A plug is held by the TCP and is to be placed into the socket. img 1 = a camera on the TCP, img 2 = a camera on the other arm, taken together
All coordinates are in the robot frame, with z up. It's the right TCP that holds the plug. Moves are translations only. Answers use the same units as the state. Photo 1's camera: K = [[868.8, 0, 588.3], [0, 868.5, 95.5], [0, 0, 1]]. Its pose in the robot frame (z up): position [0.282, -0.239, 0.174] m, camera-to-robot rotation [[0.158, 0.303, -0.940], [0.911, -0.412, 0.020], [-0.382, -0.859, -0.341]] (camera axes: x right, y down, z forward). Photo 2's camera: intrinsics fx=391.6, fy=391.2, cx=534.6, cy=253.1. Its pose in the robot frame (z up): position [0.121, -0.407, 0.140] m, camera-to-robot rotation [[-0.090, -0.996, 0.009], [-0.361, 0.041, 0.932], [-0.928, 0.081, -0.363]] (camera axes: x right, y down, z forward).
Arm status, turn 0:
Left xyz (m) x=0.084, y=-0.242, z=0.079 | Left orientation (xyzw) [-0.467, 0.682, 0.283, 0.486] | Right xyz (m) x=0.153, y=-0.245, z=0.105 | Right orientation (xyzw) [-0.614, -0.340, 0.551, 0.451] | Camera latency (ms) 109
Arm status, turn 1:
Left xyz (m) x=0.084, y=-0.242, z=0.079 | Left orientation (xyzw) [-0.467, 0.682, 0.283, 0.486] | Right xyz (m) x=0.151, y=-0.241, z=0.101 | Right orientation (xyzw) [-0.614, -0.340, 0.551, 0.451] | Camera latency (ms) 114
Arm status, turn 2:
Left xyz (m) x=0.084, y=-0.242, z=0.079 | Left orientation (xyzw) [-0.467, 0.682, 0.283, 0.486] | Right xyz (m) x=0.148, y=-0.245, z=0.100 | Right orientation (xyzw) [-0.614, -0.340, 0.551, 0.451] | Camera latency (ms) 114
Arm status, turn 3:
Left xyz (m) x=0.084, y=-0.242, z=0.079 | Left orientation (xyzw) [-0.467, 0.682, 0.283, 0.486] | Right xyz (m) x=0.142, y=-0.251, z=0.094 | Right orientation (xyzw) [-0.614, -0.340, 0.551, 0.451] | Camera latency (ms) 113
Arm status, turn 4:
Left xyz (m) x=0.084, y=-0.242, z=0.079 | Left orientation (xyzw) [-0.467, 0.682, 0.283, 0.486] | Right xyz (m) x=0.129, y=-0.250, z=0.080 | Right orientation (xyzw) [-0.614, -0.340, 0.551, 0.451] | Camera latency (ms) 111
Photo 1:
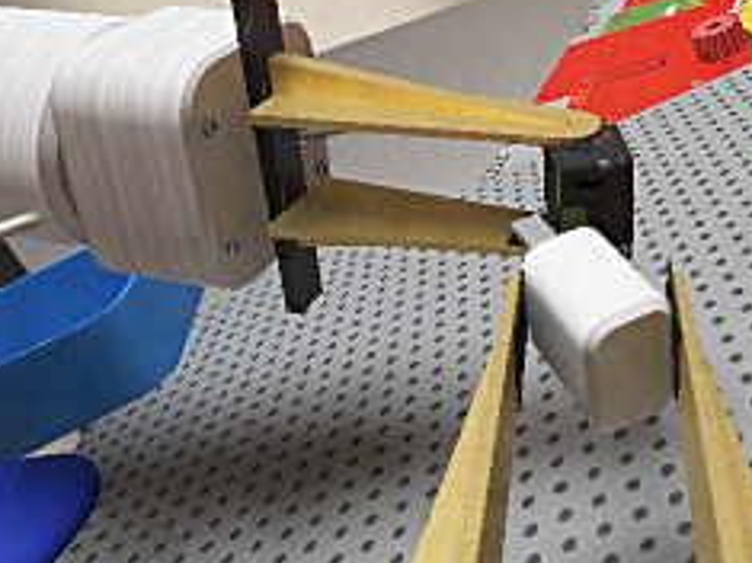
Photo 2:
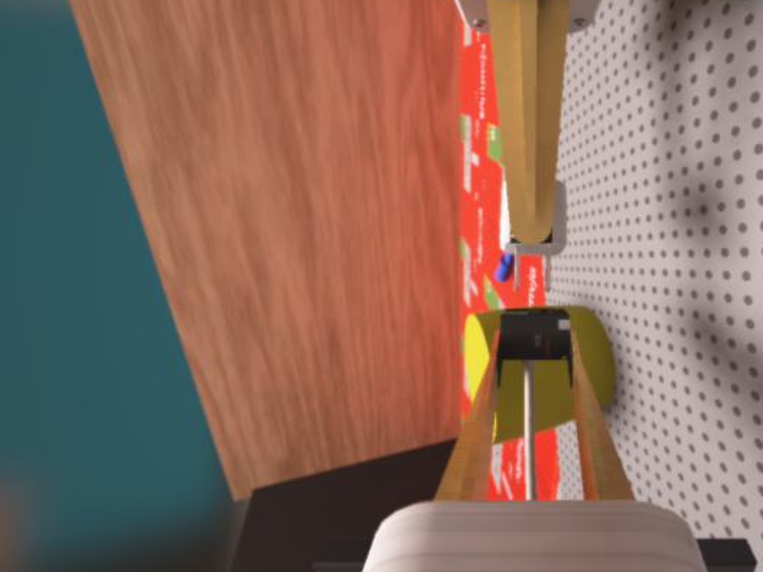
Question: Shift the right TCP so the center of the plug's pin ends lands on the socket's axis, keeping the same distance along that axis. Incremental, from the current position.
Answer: x=0.000, y=0.015, z=-0.004
